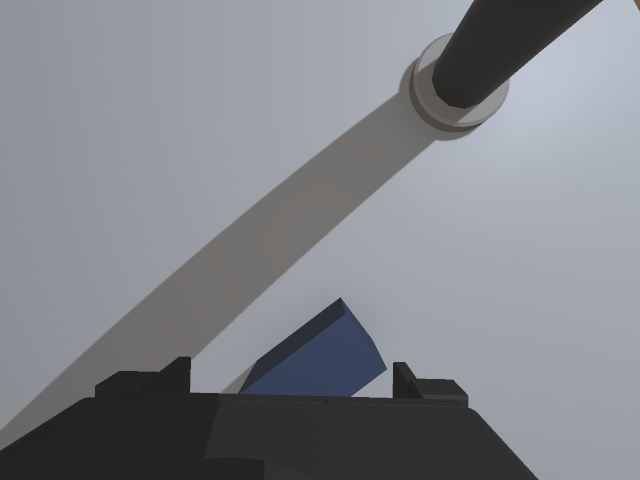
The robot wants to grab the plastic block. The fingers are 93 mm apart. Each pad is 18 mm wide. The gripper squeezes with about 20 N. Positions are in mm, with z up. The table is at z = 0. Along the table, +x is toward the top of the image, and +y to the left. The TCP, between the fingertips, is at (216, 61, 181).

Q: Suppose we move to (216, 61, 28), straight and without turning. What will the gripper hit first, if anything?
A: The plastic block
